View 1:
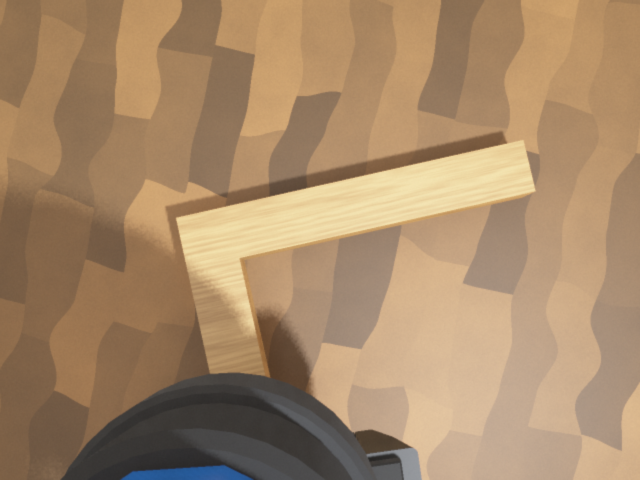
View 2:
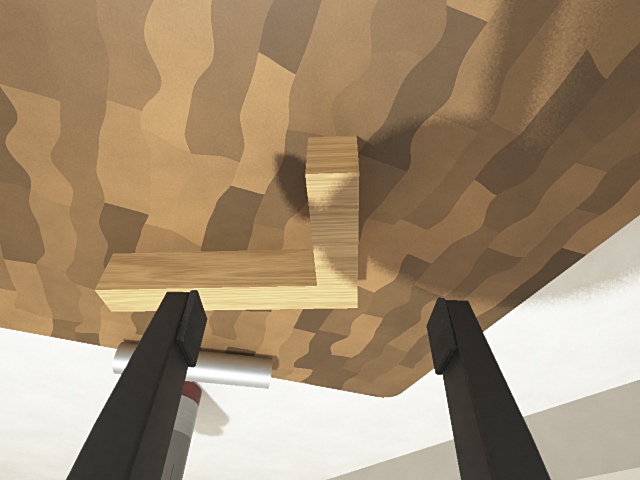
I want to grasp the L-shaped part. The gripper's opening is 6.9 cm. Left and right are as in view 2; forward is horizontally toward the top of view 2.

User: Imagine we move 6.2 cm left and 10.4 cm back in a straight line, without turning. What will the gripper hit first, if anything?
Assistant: Nothing
